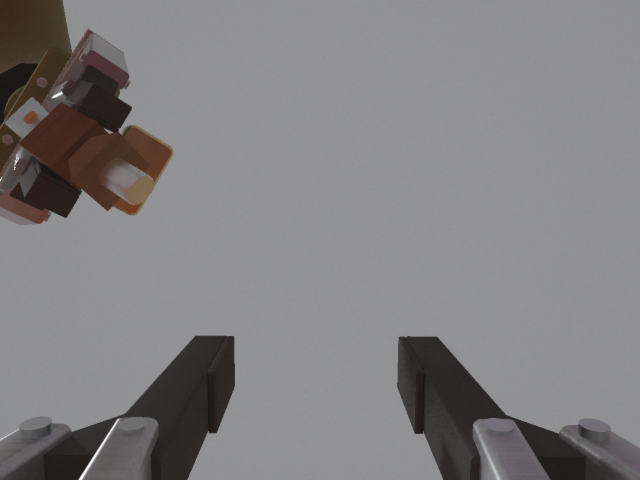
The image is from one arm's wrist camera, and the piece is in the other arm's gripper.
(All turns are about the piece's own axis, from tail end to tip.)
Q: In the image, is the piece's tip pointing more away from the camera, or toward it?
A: Toward
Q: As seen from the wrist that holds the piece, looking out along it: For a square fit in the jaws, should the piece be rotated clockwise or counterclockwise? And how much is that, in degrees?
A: Clockwise, 14 degrees
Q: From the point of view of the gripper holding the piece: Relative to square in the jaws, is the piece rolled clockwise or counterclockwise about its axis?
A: Counterclockwise
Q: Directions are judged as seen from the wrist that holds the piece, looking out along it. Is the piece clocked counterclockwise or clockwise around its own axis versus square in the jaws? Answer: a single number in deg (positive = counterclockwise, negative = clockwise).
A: +14
